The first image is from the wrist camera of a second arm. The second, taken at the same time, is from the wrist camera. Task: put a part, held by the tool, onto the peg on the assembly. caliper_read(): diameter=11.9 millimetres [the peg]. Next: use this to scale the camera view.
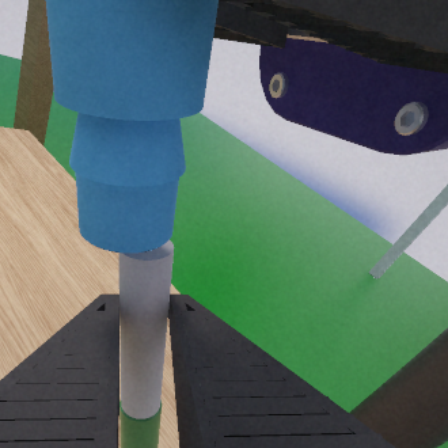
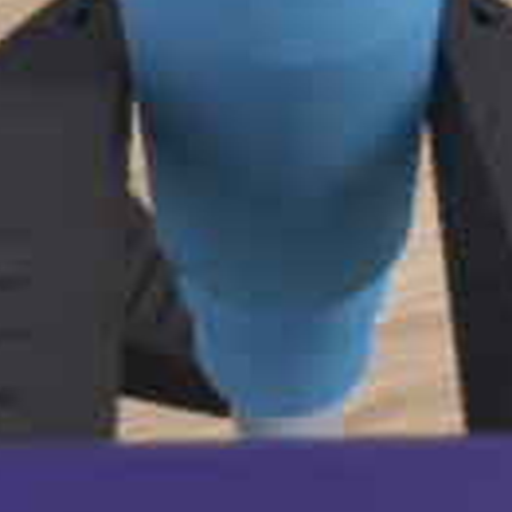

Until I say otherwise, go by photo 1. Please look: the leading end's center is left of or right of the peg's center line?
Left

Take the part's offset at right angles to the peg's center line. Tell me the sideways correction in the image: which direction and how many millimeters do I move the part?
Right, 4.2 mm

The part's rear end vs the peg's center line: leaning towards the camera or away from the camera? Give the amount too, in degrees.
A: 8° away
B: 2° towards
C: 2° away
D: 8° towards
B

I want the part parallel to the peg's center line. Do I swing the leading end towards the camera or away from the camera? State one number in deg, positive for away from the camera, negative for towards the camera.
-2

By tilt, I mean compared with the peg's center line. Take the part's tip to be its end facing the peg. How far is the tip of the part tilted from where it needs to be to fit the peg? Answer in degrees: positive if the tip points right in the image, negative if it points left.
-2°

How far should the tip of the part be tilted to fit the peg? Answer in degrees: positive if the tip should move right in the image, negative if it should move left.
+2°

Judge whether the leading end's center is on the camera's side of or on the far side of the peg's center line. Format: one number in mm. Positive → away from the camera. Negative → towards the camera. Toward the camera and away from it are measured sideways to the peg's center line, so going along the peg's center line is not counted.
-2.2

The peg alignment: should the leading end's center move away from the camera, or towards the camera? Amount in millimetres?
2.2 mm away
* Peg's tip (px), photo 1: x=146, y=246
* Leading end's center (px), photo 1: x=126, y=229
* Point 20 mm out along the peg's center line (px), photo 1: x=149, y=146
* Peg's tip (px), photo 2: x=287, y=401
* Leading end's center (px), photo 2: x=284, y=336
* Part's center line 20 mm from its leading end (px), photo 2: x=283, y=219
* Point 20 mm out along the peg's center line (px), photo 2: x=296, y=291
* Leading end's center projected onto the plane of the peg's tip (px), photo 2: x=282, y=361
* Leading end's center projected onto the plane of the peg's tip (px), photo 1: x=126, y=250

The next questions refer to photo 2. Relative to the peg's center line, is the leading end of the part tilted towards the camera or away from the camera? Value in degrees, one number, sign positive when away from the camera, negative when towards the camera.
1

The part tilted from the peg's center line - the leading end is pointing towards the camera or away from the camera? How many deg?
1° away
